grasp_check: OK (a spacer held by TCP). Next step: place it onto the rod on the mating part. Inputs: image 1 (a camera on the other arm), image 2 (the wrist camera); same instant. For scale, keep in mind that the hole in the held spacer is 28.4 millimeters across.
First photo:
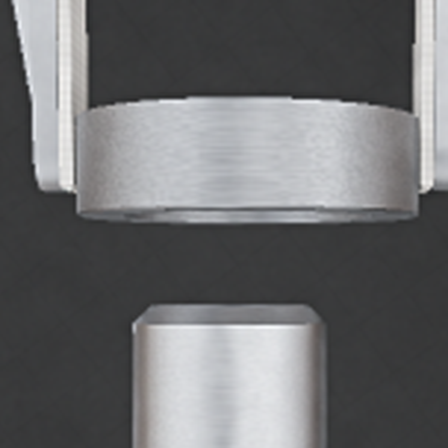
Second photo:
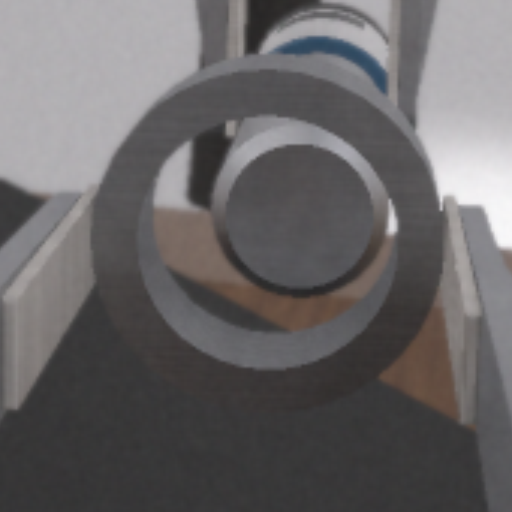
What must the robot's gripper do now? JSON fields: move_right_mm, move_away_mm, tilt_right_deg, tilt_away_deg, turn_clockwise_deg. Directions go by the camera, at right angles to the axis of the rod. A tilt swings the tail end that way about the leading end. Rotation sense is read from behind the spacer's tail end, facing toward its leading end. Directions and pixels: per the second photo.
{"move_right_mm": 2.9, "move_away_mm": 2.4, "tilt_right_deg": 0, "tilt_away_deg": 0, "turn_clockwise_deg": 0}
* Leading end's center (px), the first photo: [248, 217]
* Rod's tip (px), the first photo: [229, 305]
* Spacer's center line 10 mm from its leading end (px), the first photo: [248, 128]
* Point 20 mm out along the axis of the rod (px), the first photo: [228, 133]
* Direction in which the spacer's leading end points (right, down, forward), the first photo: [0.00, 1.00, 0.09]
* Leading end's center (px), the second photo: [274, 216]
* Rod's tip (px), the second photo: [299, 216]
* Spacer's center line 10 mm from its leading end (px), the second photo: [268, 241]
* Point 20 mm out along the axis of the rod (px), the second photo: [289, 267]
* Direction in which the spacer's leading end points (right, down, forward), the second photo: [0.00, -0.13, 0.99]
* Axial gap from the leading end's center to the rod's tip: 10 mm
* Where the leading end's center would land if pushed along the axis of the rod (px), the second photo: [280, 192]
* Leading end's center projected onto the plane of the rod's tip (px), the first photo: [249, 306]
